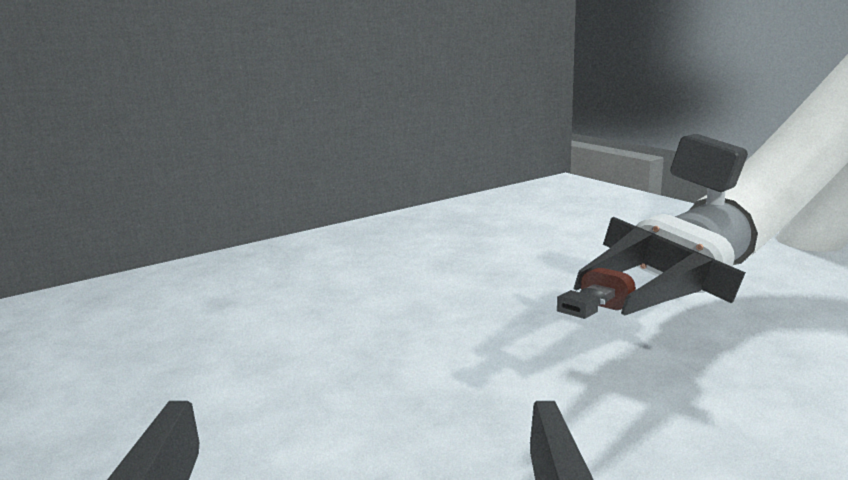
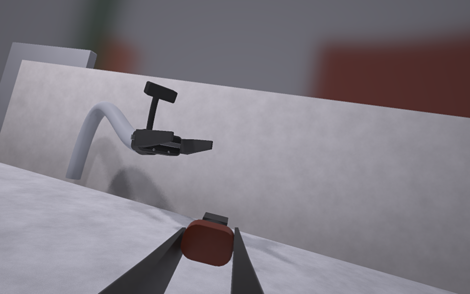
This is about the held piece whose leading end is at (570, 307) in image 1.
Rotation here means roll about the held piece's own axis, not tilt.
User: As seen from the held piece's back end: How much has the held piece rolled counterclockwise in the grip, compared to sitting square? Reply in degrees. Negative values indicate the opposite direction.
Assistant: -14
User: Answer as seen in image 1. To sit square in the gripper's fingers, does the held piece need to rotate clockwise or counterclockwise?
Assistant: Clockwise
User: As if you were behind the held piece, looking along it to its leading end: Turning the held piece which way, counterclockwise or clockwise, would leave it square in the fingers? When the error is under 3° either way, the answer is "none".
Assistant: Counterclockwise
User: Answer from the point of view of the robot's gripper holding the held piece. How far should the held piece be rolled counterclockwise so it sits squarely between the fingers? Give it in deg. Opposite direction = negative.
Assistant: 14
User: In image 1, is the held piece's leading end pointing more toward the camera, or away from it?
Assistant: Toward
